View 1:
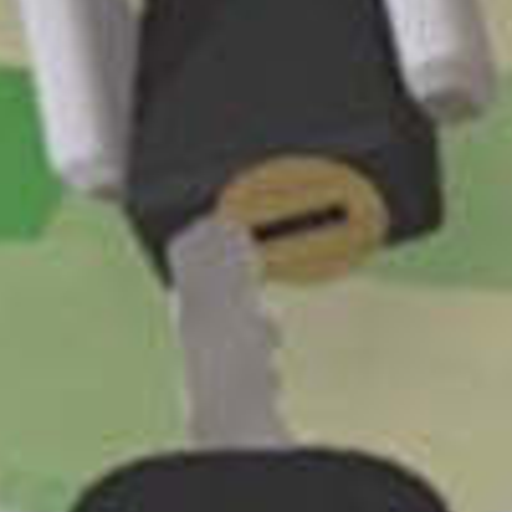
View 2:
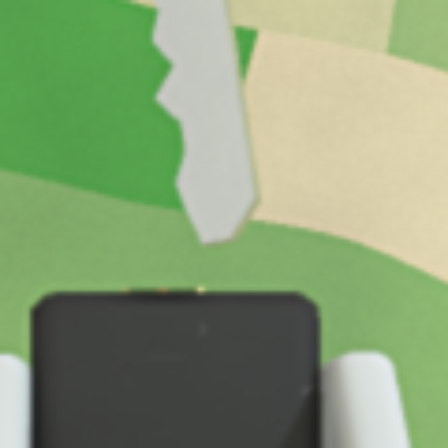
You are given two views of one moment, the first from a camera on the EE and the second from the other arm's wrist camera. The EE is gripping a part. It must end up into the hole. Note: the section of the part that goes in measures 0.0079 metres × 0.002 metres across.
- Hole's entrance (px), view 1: (300,223)
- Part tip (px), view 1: (218,227)
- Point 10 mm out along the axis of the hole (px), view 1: (300,310)
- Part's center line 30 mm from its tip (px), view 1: (254,498)
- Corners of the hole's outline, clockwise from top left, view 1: (247,226), (343,200), (352,220), (257,245)
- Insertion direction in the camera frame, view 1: [0.07, -0.72, 0.69]
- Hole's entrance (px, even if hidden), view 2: (158,302)
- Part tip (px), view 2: (219,242)
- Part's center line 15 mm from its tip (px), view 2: (193,74)
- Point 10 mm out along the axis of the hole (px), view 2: (157,192)
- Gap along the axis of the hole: 4 mm
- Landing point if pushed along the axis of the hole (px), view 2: (220,292)
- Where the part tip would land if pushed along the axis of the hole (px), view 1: (219,191)

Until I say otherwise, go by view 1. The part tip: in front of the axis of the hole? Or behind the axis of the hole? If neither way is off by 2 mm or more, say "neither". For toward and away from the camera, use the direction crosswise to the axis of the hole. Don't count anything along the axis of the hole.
In front

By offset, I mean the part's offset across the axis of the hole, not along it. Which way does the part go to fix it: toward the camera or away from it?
Away from the camera, 3 mm.

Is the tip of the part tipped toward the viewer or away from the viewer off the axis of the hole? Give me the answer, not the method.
Away

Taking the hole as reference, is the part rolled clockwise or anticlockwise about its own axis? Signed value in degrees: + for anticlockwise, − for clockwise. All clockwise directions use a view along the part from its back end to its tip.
-23

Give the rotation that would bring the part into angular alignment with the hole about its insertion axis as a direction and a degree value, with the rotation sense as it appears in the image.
anticlockwise 23 deg

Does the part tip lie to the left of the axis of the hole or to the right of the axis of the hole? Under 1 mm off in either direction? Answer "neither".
Left

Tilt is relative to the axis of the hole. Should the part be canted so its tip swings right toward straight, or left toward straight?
Right
